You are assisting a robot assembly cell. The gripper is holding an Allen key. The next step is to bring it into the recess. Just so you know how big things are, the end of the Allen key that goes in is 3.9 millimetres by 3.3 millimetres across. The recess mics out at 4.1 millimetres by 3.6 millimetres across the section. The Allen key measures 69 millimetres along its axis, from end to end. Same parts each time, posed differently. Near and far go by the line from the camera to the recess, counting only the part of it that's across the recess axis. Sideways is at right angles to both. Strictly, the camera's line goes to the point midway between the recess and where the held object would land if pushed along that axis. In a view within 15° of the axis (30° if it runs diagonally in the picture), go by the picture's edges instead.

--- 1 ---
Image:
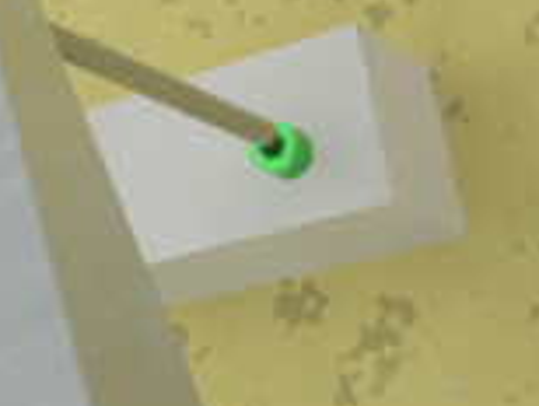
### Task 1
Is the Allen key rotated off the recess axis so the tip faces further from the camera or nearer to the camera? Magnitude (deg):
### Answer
Nearer, 9 deg
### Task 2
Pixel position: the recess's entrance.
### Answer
(272, 145)
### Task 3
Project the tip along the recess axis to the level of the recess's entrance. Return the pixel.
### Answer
(285, 142)

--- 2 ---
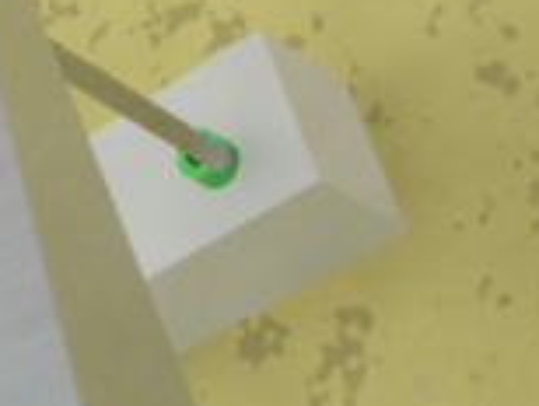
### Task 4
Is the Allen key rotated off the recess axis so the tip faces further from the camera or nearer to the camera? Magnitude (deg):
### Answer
Further, 1 deg
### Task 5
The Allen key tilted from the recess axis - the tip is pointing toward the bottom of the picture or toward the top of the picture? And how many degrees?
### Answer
Down, 2 deg
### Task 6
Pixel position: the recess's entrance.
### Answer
(197, 153)
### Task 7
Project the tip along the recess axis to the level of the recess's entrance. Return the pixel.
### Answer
(220, 159)

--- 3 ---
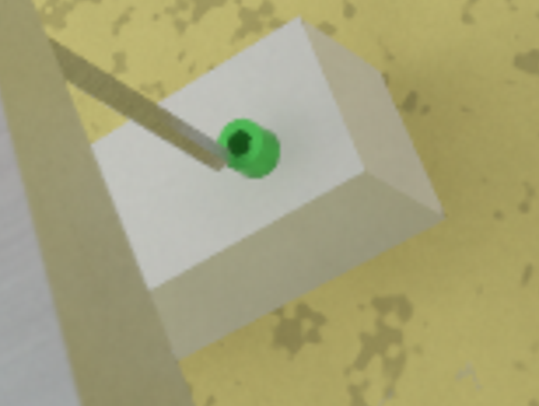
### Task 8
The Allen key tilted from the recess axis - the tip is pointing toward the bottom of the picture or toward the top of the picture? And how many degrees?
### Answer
Down, 2 deg
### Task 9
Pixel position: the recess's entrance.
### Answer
(239, 143)
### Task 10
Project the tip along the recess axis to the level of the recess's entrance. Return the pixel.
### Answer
(229, 164)

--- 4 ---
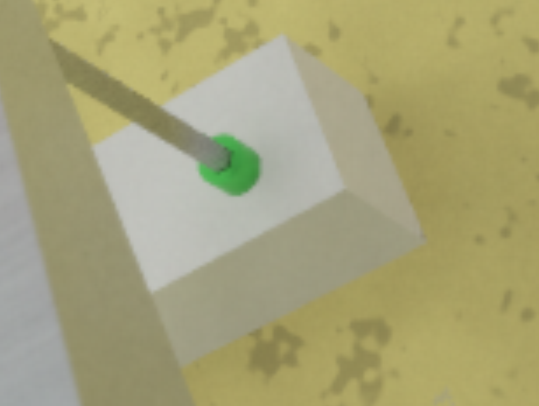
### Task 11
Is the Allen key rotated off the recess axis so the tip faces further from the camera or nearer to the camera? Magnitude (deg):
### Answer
0 deg
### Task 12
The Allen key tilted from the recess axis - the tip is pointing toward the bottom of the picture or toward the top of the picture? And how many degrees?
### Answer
0 deg
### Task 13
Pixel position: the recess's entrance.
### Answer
(219, 159)
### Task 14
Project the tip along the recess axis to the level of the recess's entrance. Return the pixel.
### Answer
(219, 159)

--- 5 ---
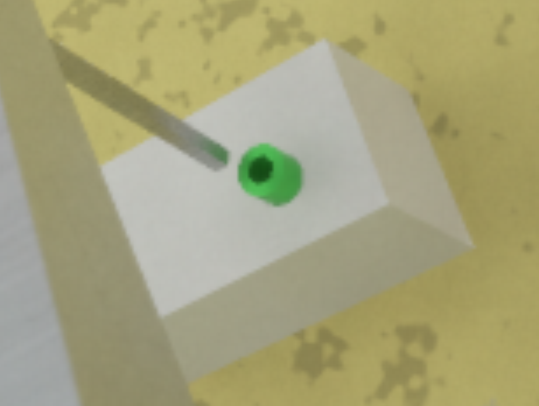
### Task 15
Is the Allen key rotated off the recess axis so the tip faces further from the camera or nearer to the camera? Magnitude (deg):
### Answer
0 deg
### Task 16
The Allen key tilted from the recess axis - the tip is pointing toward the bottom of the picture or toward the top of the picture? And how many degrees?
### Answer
Down, 3 deg
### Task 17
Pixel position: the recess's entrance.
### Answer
(260, 169)
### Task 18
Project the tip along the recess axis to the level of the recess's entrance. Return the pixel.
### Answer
(226, 162)

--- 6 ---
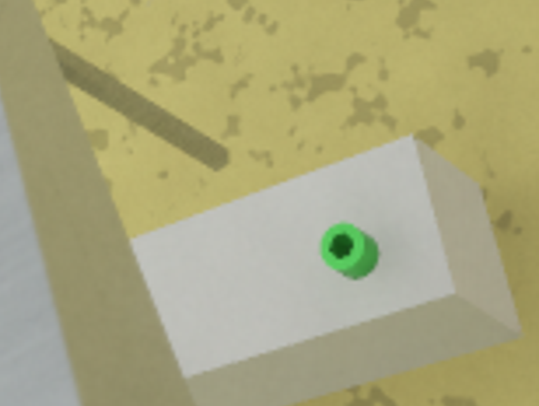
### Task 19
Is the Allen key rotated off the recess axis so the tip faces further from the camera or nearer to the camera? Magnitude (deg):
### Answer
0 deg
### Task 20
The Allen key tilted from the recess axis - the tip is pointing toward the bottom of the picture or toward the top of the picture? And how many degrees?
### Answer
0 deg
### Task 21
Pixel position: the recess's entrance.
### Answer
(341, 245)
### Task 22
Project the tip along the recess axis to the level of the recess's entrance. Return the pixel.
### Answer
(346, 238)

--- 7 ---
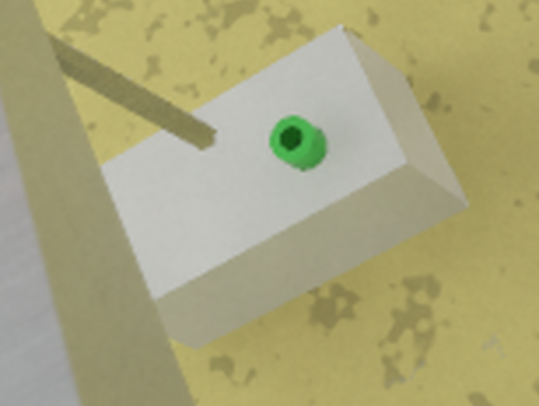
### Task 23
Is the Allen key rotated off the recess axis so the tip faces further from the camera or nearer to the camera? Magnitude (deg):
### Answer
Further, 1 deg
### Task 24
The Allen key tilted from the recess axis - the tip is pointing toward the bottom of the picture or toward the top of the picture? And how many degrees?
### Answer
Up, 1 deg
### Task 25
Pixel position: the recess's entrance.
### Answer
(291, 138)
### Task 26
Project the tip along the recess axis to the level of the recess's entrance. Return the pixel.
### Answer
(296, 192)

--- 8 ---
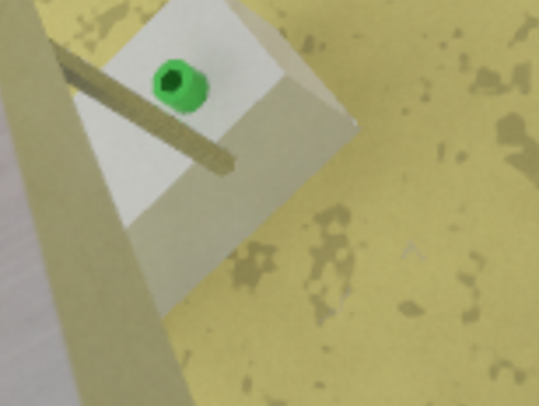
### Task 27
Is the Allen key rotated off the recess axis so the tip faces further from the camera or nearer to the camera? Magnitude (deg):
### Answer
Nearer, 1 deg
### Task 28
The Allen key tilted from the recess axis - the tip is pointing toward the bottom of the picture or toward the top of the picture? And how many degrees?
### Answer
0 deg
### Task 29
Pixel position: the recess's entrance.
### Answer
(171, 80)
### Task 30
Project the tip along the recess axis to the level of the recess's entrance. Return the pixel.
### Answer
(264, 188)
